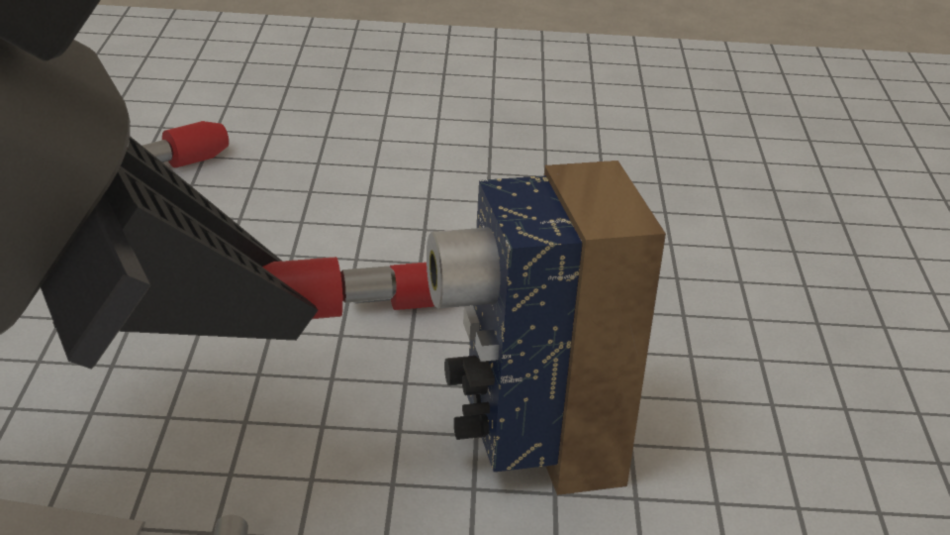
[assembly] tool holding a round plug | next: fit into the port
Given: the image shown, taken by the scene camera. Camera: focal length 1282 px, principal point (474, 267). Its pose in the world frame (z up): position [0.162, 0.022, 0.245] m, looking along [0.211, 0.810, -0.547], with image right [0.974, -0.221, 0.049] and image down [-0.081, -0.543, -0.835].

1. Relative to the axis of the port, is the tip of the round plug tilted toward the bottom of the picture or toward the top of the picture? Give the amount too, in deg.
0.0°
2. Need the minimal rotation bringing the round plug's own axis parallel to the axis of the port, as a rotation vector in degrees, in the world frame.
[0, 0, 0]
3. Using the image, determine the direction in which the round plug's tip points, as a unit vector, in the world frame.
[1.00, 0.00, 0.00]
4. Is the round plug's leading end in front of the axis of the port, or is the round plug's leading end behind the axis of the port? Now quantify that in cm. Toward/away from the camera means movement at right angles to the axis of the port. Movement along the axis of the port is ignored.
in front, 0.21 cm
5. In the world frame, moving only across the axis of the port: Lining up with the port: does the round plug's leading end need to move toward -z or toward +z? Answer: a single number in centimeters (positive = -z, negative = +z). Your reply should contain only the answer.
-0.06
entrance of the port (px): (433, 270)
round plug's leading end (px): (394, 282)
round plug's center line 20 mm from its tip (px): (314, 288)
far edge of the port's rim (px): (430, 270)
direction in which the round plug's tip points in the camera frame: [0.97, -0.08, 0.21]
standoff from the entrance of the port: 1.06 cm
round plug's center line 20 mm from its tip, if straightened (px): (314, 288)
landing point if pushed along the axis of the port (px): (435, 278)
